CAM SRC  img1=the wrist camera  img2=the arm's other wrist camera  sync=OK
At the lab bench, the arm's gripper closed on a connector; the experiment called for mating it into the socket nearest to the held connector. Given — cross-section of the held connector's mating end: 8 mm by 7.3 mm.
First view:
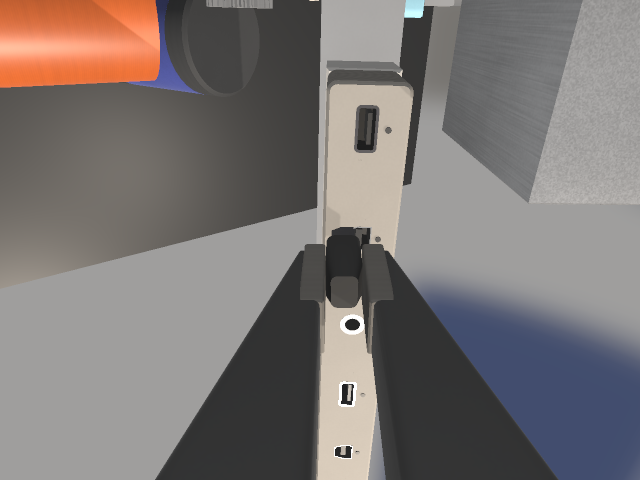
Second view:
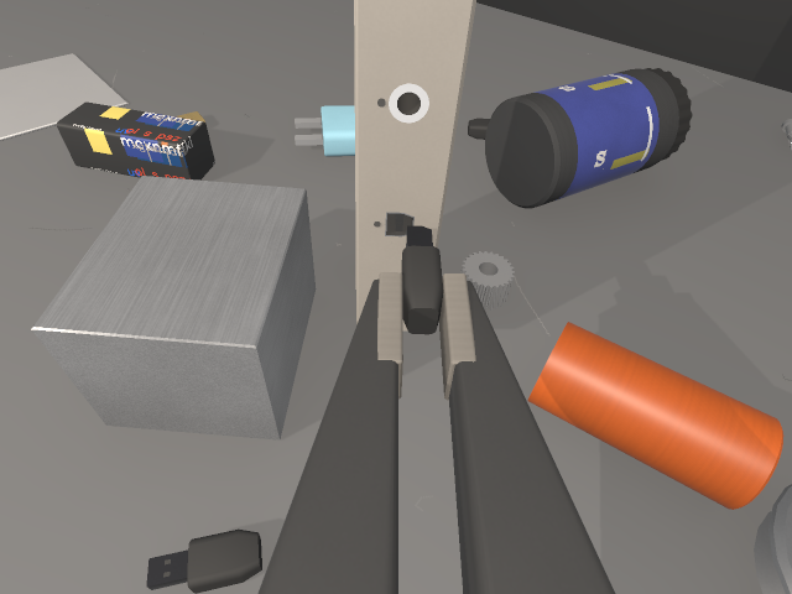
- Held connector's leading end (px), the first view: (342, 237)
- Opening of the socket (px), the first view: (358, 238)
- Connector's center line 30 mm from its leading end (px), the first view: (344, 286)
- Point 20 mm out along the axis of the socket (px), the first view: (362, 268)
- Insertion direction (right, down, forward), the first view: [0.02, -0.47, 0.88]
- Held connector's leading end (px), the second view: (418, 236)
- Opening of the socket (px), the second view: (399, 224)
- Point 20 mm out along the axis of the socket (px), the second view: (399, 272)
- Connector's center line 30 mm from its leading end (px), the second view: (422, 312)
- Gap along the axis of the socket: 2.8 mm
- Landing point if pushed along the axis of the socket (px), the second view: (418, 229)
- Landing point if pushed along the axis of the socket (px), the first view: (342, 233)
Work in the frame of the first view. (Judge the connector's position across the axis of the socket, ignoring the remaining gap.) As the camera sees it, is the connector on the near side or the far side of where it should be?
the near side
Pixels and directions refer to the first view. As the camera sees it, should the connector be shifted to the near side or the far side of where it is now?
the far side
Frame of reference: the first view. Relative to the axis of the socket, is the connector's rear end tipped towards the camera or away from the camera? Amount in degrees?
0°
